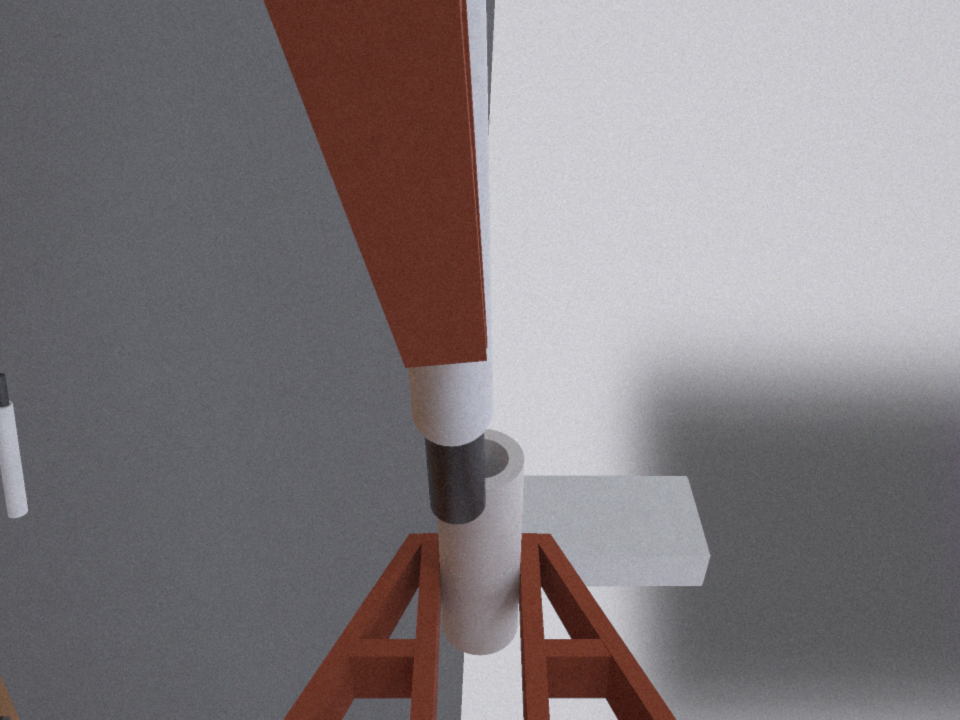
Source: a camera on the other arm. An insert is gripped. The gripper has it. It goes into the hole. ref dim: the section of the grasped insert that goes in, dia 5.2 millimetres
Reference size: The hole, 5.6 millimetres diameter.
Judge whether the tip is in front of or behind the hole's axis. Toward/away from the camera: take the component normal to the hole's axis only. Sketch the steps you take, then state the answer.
Tip at (458, 504), hole at (480, 458)
Gap along the axis ≈ 0.2 mm
Pushed straight in, it lands at (458, 506)
Its miss has a component of 47.7 px toward the viewer
Scale that way ≈ 7.47 px/mm
Offset = 47.7 / 7.47 = 6.4 mm
Answer: In front
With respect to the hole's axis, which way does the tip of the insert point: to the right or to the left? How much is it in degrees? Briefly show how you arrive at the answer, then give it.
Tip at (458, 504)
10 mm back along its center line: (453, 425)
If it were straight, that would be at (456, 423)
The difference has a component of 2.7 px to the left
At about 11.62 px/mm, that's 2.7 / 11.62 = 0.2 mm
Its rear end leans asin(0.2 / 10) = 1° that way, so its tip points to the right
Answer: Right, 1°
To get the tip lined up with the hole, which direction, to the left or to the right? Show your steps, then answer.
Tip at (458, 504), hole at (480, 458)
Gap along the axis ≈ 0.2 mm
Pushed straight in, it lands at (458, 506)
Its miss has a component of 22.3 px to the left
Scale that way ≈ 10.5 px/mm
Offset = 22.3 / 10.5 = 2.1 mm
Answer: Right
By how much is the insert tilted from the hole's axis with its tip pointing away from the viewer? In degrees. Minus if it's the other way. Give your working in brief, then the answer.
Tip at (458, 504)
10 mm back along its center line: (453, 425)
If it were straight, that would be at (456, 423)
The difference has a component of 2.4 px toward the viewer
At about 7.73 px/mm, that's 2.4 / 7.73 = 0.3 mm
Its rear end leans asin(0.3 / 10) = 2° that way, so its tip points away from the viewer
Answer: 2
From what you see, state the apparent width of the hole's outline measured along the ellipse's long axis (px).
57 px
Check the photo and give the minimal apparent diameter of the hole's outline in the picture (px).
40 px
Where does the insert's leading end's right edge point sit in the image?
(486, 503)
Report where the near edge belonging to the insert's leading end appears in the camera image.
(458, 525)
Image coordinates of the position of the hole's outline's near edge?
(480, 478)
